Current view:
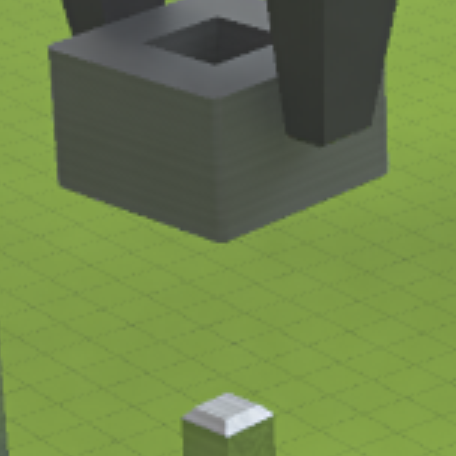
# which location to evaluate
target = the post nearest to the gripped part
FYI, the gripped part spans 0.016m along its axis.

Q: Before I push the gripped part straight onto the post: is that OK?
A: Yes. It's lined up and straight, so slide it straight on.

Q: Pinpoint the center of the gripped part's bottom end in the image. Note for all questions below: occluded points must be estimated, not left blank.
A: x=223, y=180

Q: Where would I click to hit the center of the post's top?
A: x=227, y=406

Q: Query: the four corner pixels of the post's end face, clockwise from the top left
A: x=196, y=407, x=227, y=392, x=258, y=405, x=226, y=419

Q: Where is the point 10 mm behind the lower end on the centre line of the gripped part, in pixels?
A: x=218, y=92

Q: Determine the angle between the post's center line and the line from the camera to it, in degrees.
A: 64

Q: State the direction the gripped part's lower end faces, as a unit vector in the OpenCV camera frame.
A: [0.03, 0.91, 0.40]

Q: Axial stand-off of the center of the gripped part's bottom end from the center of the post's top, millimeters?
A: 26.6 mm

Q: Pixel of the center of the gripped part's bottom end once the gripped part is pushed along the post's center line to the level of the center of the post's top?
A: x=234, y=403

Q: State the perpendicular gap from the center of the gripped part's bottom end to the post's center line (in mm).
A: 1.0
